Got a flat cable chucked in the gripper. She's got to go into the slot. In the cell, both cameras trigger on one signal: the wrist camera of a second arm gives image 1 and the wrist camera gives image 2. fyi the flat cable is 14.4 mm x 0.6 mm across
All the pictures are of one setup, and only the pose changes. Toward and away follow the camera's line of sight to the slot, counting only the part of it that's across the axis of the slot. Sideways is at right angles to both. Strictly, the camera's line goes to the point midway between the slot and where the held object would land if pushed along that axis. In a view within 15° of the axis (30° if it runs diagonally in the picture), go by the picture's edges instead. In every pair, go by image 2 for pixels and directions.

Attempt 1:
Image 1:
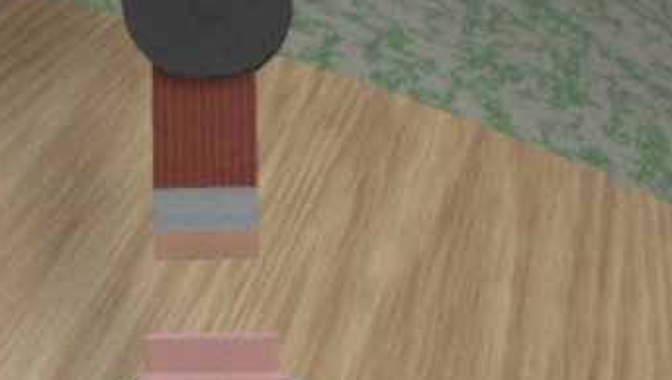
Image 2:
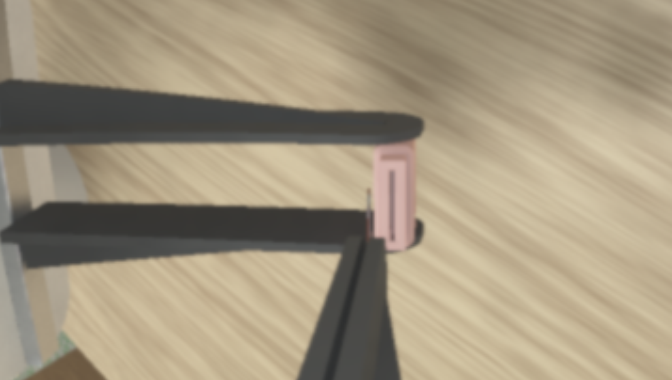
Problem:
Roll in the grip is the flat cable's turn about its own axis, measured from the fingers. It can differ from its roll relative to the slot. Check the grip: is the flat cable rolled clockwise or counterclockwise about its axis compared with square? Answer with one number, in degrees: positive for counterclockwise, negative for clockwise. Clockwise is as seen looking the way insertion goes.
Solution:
0.0

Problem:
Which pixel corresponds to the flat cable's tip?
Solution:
(369, 224)

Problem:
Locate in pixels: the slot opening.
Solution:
(392, 206)

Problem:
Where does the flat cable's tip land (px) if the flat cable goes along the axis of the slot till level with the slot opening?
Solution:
(373, 205)

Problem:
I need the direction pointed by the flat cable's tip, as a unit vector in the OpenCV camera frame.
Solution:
[-0.02, -0.42, 0.91]

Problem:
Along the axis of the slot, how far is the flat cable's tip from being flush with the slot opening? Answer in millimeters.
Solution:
11.0 mm

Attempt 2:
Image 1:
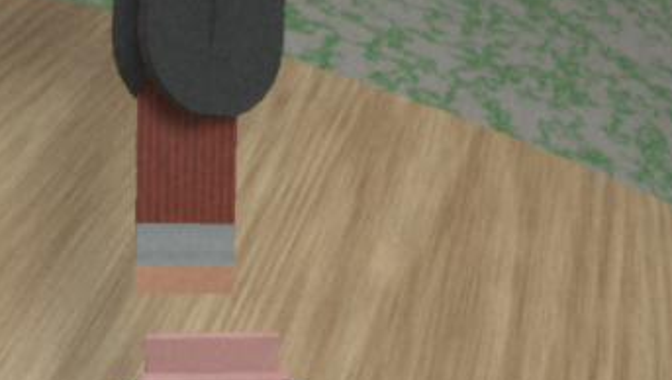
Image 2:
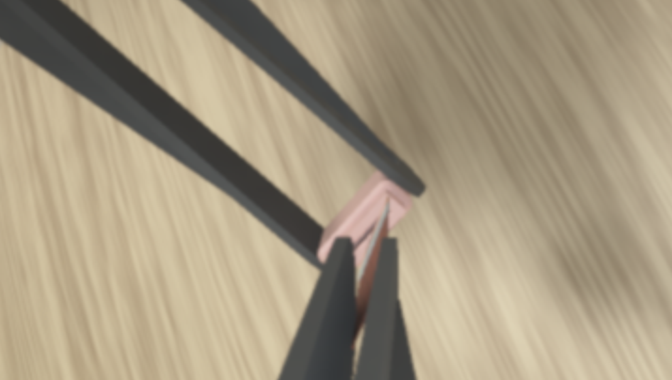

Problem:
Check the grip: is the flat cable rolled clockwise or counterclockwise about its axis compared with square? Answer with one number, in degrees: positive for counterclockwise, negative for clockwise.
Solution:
-21.4

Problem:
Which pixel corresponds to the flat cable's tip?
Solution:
(374, 230)

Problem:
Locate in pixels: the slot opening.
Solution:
(364, 237)

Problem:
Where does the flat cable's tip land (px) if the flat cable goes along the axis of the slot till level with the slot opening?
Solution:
(375, 222)

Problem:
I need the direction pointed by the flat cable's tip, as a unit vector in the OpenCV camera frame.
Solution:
[0.00, -0.37, 0.93]

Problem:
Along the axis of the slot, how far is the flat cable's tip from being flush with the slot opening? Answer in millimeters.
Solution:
6.1 mm

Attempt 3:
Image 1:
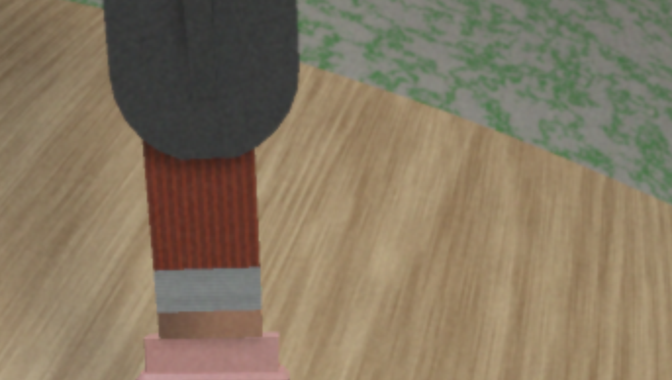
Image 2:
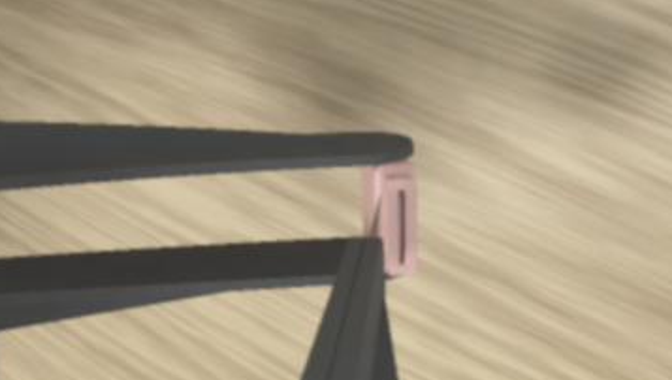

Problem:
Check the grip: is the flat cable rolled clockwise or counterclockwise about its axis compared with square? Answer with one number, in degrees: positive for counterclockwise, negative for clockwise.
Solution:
0.0

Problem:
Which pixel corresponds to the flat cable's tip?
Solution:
(381, 231)

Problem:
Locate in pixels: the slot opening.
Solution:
(402, 228)

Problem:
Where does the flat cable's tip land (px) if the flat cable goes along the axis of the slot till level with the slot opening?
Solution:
(380, 230)

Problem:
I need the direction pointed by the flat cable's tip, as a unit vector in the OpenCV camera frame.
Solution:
[0.05, -0.37, 0.93]

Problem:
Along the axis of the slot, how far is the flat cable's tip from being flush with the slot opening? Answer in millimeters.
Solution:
0.3 mm
